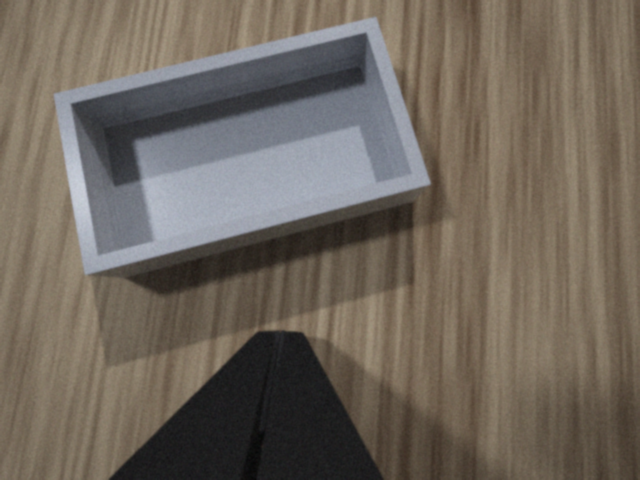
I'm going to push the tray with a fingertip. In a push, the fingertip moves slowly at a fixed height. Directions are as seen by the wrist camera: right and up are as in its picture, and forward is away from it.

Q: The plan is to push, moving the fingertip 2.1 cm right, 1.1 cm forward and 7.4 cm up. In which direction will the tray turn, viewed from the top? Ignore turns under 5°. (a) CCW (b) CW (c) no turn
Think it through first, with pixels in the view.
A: The push goes from [281, 335] to [353, 89].
In the view, it goes mostly up.
The center of mass is at [247, 155].
The push's line passes right of the center of mass.
Pushing up, right of the center of mass, turns it counterclockwise.
Answer: a

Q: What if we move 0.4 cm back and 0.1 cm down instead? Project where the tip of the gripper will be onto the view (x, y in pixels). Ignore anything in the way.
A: [279, 343]

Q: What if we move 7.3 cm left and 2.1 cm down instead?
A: [20, 409]

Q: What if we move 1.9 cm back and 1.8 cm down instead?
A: [272, 433]
